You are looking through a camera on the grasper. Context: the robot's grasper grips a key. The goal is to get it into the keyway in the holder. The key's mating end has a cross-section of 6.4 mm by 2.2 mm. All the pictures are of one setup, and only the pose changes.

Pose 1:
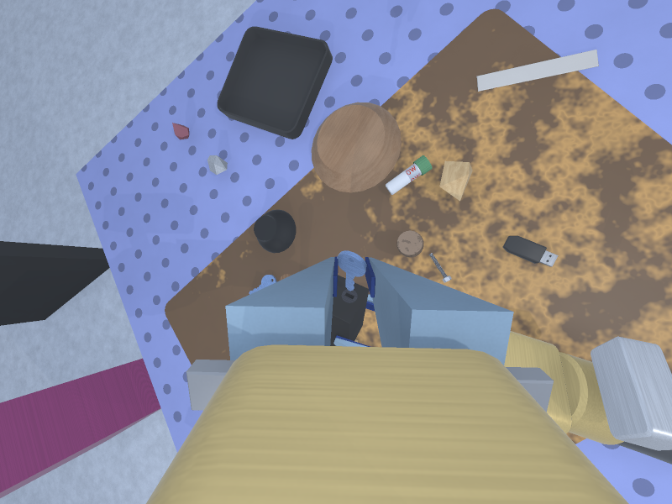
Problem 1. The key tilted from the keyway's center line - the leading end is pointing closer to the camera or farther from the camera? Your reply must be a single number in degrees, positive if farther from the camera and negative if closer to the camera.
0.1
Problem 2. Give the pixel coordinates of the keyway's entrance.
(349, 295)
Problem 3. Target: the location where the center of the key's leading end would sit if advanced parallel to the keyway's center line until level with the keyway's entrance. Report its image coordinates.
(349, 296)

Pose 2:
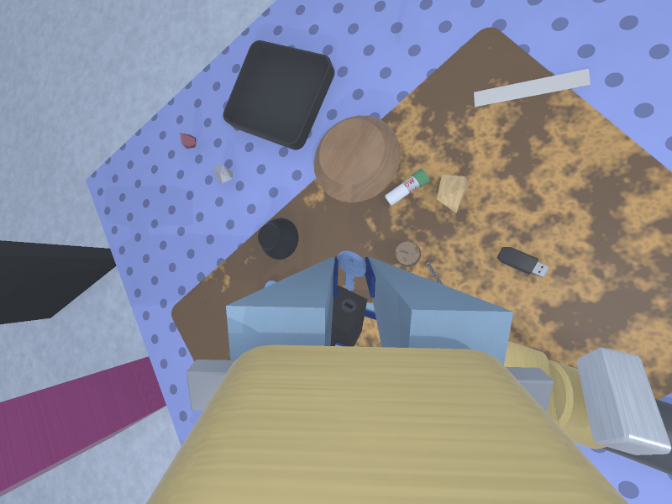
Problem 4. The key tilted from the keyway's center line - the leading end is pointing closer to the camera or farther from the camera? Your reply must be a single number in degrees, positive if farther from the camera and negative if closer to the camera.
0.2
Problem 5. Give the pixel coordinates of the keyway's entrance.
(348, 305)
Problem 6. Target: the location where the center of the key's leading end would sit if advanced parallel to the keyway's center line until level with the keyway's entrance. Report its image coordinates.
(348, 305)

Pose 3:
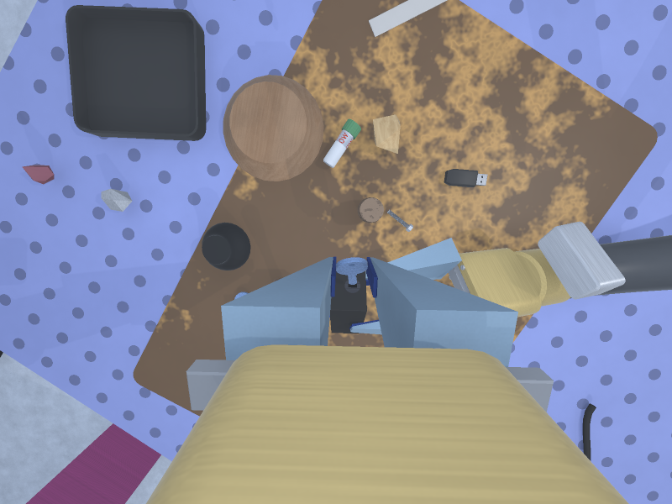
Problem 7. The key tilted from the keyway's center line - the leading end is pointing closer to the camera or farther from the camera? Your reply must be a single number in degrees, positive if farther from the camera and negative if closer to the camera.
4.4
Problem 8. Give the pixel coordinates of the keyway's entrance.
(352, 285)
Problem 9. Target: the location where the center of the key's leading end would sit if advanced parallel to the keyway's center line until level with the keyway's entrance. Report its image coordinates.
(352, 287)

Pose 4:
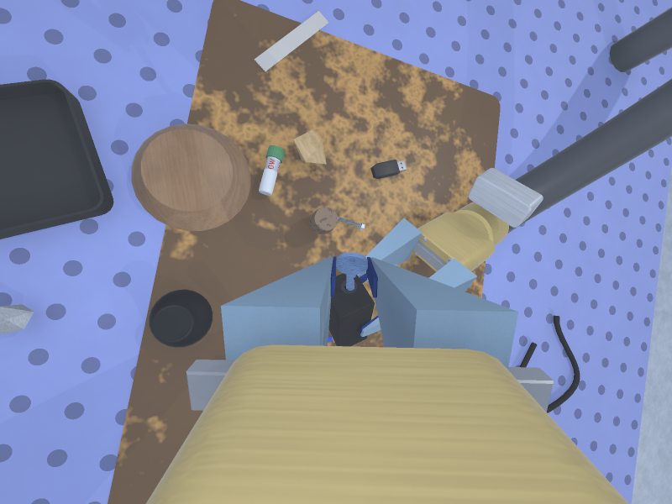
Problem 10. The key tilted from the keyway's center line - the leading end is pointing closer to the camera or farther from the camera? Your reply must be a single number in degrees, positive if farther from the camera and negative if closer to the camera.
0.1
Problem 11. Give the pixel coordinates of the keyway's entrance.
(349, 286)
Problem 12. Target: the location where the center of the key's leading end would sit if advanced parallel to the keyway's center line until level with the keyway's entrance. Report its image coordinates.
(350, 290)

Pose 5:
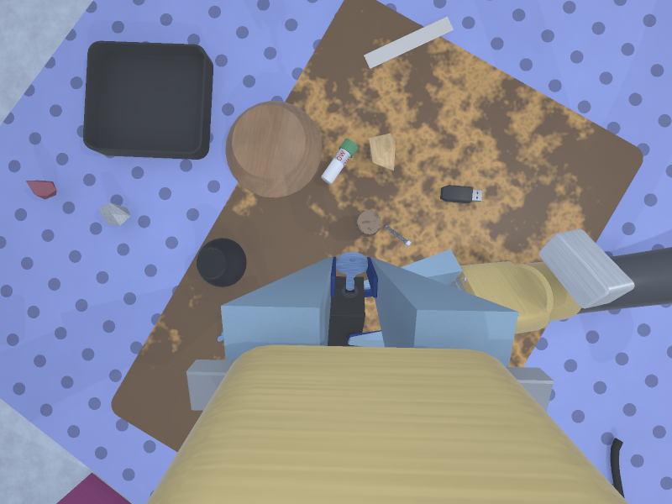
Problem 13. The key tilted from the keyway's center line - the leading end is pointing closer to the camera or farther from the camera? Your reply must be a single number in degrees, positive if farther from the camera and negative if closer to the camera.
0.0
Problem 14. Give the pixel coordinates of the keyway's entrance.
(349, 291)
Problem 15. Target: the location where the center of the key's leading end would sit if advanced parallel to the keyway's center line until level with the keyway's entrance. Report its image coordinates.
(349, 291)

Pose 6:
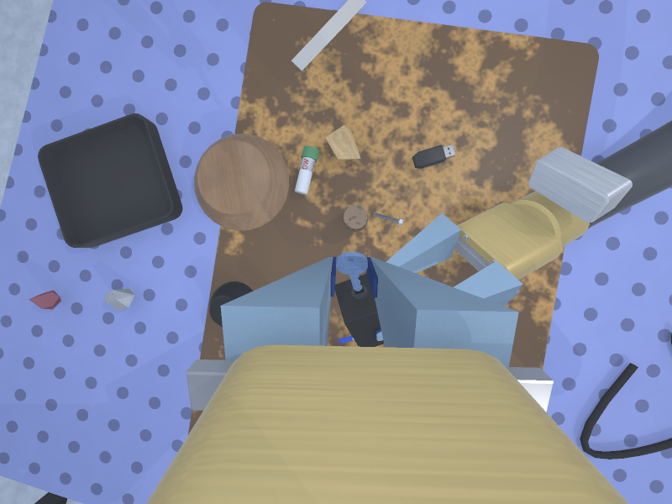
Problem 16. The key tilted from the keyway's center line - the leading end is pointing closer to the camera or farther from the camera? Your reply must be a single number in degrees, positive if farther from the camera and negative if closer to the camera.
-3.1
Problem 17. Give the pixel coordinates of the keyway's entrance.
(359, 291)
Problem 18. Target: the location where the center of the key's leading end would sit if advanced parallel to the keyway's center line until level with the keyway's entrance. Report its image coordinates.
(359, 291)

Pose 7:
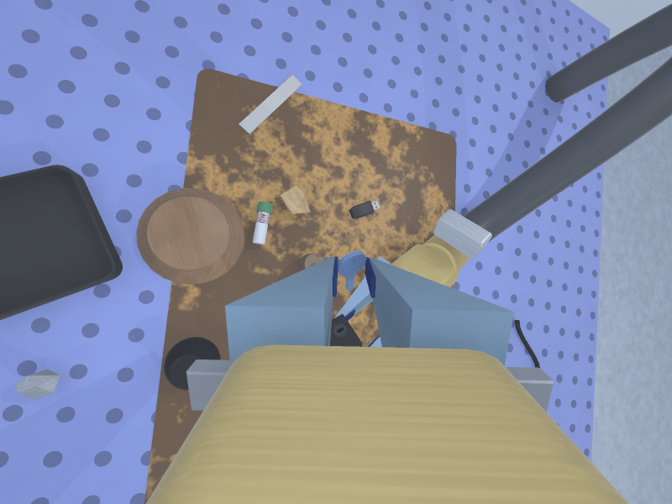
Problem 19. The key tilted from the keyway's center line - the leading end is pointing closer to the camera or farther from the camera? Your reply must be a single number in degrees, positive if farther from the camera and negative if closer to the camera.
0.0
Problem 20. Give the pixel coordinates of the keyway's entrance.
(340, 330)
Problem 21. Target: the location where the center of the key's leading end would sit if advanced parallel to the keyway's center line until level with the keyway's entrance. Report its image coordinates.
(347, 324)

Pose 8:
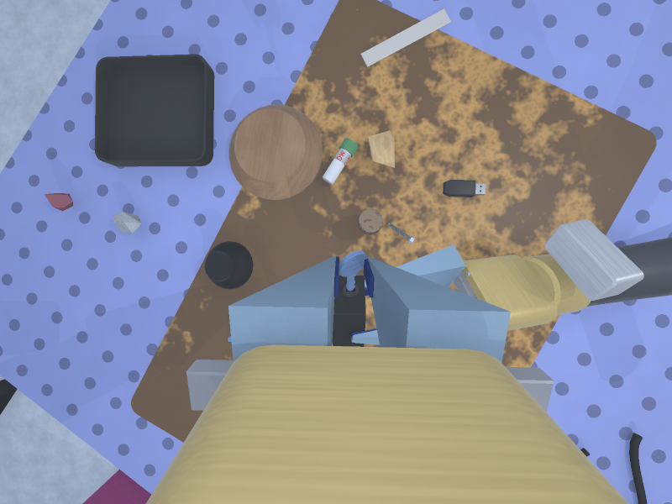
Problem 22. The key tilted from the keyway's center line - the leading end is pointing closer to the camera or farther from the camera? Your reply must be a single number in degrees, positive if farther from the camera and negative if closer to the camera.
-0.4
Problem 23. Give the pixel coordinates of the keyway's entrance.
(350, 289)
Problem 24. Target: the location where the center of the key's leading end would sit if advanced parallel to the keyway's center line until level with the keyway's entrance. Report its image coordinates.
(350, 292)
